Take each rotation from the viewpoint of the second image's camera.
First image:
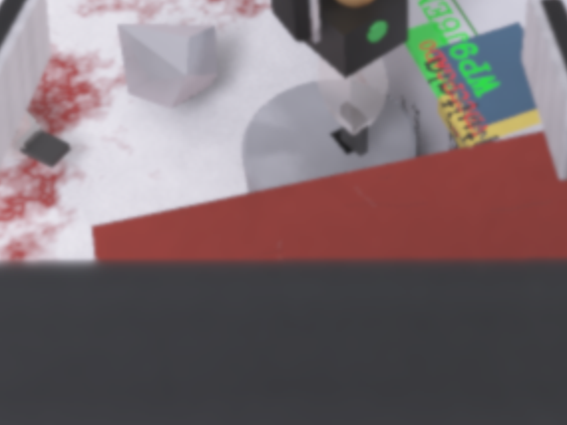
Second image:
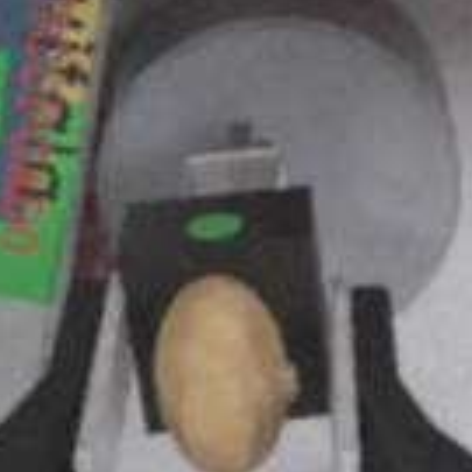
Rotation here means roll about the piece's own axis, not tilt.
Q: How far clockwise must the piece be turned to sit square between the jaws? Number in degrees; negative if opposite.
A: 8
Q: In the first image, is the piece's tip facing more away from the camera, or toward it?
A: Away
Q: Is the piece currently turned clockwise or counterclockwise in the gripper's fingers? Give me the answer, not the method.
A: Counterclockwise
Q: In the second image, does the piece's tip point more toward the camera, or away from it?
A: Away
